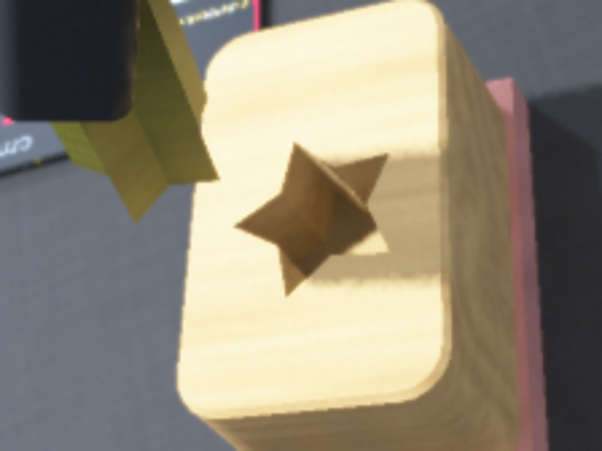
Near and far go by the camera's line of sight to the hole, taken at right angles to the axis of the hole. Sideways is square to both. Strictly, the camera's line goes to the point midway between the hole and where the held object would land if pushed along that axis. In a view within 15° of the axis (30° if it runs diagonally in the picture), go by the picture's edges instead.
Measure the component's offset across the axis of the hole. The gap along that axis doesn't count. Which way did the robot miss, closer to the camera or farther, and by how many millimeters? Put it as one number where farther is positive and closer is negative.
+8 mm
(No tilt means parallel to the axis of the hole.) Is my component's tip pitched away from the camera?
Yes.
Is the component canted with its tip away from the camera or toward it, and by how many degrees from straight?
Tip away from the camera, 17°
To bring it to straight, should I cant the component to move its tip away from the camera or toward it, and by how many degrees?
Tip toward the camera, 17°
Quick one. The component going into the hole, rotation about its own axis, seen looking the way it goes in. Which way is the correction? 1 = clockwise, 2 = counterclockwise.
1
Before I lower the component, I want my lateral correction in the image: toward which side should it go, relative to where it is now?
The right.
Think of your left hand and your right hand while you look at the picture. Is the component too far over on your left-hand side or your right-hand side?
It's too far over on the left-hand side.
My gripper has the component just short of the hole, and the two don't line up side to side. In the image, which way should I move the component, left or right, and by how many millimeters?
Right, 12 mm
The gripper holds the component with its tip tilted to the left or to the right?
The tip is tilted to the left.
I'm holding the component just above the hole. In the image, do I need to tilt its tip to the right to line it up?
Yes
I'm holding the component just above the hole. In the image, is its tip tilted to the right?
No
